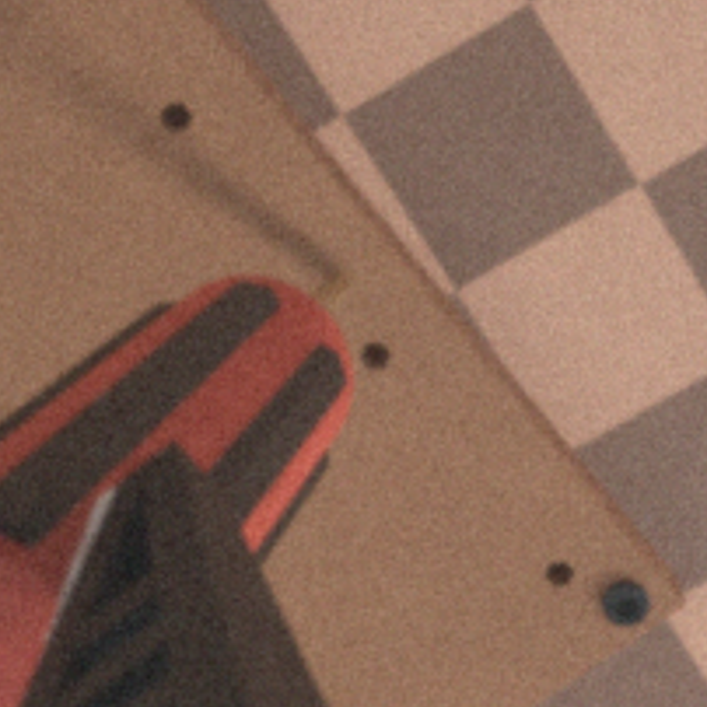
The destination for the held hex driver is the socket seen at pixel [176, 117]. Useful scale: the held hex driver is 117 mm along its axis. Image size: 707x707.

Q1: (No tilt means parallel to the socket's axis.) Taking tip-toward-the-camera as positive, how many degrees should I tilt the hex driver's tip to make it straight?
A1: 3.9 degrees
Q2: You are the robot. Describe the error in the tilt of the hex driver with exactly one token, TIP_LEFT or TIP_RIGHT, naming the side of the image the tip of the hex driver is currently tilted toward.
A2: TIP_RIGHT
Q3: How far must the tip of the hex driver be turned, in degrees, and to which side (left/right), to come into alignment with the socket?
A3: 10.2 degrees, left
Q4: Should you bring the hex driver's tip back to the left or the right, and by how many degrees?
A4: The left, 10.2°
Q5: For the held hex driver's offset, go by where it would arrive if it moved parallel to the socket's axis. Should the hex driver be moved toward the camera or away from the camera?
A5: toward the camera
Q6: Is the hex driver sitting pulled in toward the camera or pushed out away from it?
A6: Pushed out away from the camera, 12.4 mm.
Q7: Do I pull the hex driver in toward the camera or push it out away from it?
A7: Pull it in toward the camera, 12.4 mm.
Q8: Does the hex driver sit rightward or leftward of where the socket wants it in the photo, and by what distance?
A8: Rightward, 23.5 mm
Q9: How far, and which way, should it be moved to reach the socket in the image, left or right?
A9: 23.5 mm left
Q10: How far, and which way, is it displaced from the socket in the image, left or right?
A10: 23.5 mm right
